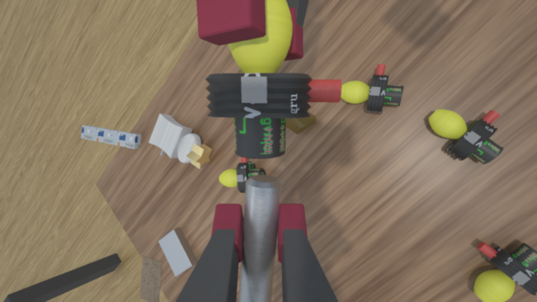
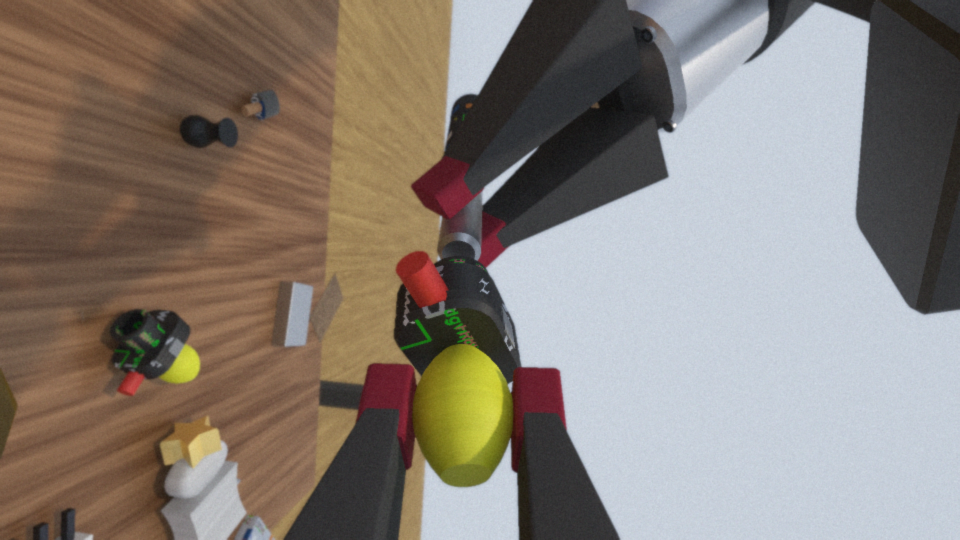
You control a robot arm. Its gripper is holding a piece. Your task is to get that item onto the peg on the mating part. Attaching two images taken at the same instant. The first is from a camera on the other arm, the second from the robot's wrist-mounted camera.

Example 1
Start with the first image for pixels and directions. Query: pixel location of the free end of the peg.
[264, 178]

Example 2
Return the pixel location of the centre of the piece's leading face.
[260, 152]

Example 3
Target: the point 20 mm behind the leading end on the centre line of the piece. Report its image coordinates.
[259, 98]

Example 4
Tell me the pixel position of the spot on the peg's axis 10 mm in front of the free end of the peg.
[265, 152]

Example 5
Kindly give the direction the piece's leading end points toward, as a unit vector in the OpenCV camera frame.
[0.00, 0.97, 0.23]

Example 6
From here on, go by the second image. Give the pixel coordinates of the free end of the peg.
[458, 254]

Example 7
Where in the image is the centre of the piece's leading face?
[457, 280]

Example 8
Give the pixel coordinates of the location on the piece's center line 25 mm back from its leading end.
[460, 348]

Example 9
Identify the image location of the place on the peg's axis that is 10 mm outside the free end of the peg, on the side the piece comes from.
[456, 275]

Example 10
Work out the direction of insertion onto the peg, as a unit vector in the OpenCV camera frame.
[0.02, -0.62, 0.78]

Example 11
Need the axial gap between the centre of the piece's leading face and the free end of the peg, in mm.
9.5 mm

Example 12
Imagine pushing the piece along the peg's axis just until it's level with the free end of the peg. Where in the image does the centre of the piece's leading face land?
[459, 260]

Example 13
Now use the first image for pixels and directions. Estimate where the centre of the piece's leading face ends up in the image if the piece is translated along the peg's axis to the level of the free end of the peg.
[258, 177]

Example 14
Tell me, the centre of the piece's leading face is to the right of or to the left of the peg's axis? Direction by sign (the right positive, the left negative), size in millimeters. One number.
-2.1

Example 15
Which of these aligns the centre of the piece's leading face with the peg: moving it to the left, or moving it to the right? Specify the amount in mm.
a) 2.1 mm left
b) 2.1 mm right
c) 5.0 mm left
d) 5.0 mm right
b

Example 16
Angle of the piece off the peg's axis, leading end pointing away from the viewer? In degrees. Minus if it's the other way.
3.3

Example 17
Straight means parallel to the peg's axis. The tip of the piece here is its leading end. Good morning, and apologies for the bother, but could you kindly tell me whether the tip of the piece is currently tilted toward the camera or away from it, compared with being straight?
Away

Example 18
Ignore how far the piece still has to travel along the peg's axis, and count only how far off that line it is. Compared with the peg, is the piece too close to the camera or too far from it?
Too far

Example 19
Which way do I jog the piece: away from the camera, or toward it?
toward

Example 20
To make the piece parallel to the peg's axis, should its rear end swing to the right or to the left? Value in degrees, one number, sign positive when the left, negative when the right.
-4.3

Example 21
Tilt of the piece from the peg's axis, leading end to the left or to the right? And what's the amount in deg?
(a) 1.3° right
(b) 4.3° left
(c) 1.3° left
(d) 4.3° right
d
